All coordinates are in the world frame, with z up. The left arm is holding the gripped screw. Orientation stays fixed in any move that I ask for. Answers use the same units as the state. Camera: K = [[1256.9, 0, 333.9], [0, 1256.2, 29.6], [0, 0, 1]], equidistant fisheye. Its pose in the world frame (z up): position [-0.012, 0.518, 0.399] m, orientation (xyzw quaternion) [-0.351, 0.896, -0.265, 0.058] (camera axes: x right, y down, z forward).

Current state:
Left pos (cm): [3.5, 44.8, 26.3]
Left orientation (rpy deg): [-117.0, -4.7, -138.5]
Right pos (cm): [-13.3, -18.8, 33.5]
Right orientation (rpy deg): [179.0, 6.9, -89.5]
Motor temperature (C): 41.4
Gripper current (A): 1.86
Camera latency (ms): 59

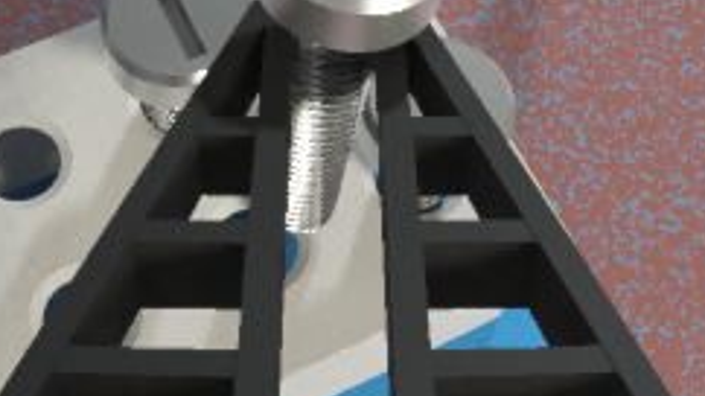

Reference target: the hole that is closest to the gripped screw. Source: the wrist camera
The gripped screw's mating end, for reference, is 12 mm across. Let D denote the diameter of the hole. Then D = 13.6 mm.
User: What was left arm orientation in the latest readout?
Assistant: [-117.0, -4.7, -138.5]
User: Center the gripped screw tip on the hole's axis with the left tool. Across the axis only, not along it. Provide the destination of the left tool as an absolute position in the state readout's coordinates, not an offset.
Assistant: [3.6, 45.7, 26.3]
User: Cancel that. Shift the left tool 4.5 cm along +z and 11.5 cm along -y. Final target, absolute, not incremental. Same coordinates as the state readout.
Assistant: [3.5, 33.3, 30.8]
